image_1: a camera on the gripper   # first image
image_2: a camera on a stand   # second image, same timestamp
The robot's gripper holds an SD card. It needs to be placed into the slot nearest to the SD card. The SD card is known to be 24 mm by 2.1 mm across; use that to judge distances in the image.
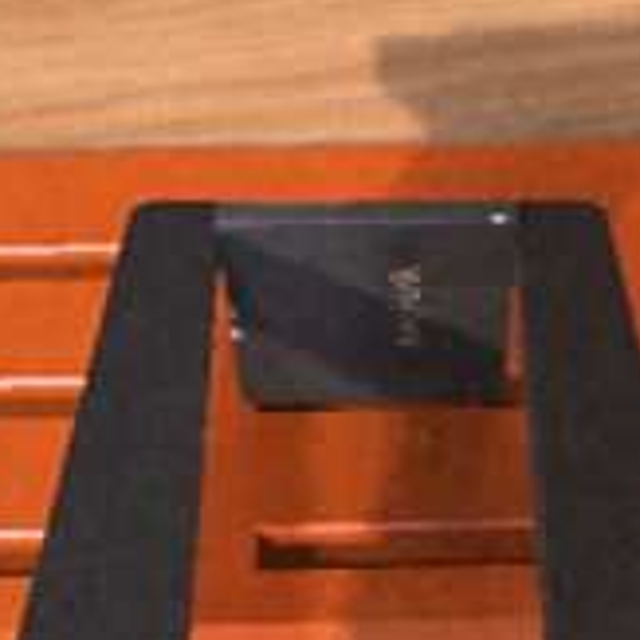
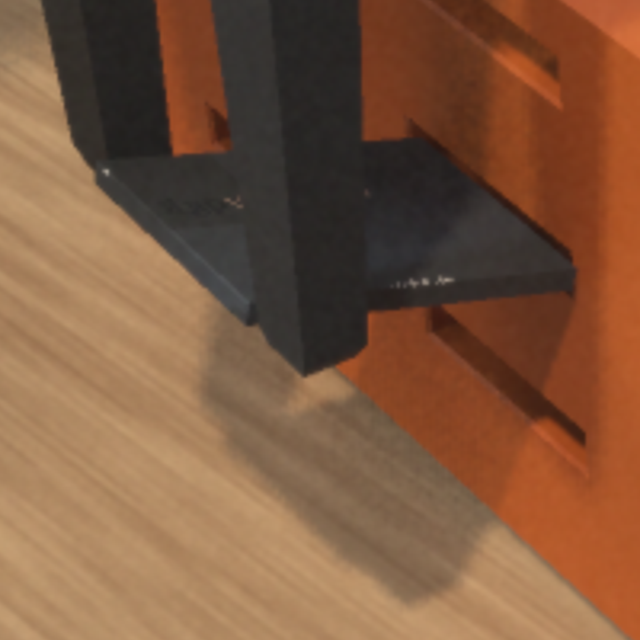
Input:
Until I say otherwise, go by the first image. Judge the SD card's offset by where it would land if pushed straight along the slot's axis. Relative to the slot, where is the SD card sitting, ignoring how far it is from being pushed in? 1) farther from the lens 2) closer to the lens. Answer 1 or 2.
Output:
2
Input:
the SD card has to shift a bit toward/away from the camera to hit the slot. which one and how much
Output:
away, 1.1 mm
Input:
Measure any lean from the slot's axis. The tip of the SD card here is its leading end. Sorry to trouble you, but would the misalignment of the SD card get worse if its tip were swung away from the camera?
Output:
Yes
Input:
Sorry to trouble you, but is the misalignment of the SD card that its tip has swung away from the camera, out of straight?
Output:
Yes
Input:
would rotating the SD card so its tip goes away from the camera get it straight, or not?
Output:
no
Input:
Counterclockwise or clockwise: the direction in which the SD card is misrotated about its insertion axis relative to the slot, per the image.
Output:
clockwise
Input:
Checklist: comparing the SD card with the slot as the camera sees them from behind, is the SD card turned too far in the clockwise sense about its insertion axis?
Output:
Yes
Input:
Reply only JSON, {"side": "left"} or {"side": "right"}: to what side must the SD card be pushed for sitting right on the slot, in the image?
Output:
{"side": "right"}
